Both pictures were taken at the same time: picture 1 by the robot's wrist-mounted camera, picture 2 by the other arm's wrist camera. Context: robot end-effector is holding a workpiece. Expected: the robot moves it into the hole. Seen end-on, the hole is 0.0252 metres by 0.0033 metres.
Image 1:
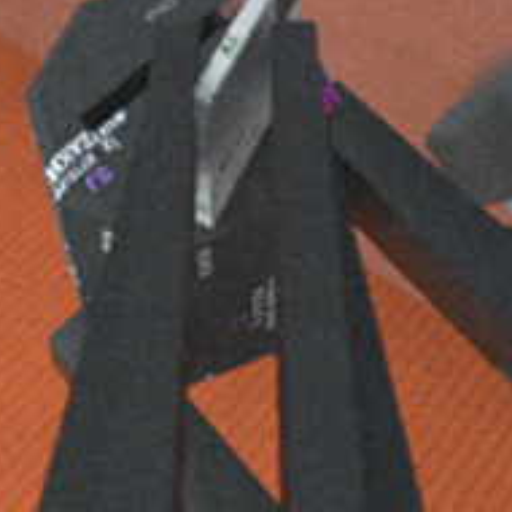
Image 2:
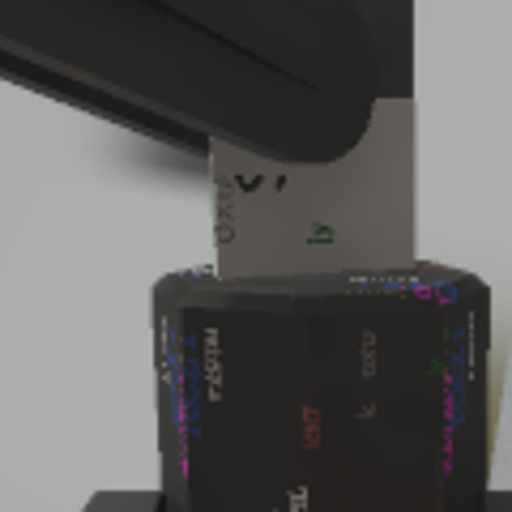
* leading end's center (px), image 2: [316, 273]
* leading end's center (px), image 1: [246, 145]
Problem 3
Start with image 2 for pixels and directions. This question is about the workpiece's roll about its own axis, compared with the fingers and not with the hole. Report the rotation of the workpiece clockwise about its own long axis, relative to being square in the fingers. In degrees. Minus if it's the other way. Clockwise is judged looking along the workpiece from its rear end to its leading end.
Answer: 26
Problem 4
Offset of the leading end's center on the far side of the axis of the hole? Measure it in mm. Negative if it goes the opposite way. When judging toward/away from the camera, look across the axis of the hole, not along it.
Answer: -17
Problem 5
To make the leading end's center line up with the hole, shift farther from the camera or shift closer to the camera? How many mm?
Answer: farther, 17 mm
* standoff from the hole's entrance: 2 mm
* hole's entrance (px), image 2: [323, 268]
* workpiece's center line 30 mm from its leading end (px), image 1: [250, 22]
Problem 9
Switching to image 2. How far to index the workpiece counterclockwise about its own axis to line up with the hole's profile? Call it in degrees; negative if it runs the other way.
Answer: -19
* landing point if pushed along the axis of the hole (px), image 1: [246, 151]
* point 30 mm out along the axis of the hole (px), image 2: [318, 30]
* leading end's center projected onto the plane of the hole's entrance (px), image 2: [317, 287]
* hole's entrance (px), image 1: [156, 68]
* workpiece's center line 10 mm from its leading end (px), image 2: [315, 188]
